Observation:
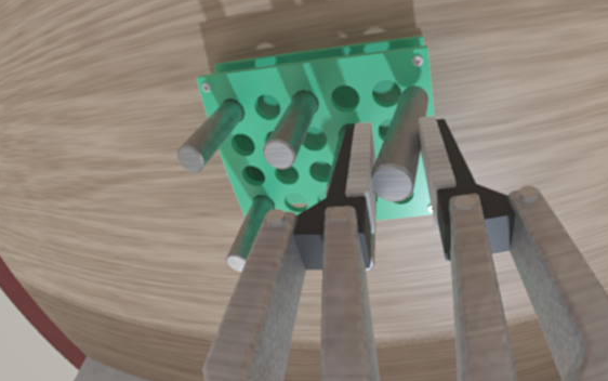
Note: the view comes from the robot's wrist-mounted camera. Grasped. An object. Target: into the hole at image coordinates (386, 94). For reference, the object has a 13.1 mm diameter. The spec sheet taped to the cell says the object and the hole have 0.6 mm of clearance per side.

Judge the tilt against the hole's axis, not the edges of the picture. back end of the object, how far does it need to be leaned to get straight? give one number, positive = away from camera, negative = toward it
+3°
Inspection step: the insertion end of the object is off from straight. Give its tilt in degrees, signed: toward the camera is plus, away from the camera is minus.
-3°
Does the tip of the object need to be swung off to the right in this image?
No.
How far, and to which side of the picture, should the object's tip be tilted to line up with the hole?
9° to the left
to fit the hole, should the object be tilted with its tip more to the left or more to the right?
left
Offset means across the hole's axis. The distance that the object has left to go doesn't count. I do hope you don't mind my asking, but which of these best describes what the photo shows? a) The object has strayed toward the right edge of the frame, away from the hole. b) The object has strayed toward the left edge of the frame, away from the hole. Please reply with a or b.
a
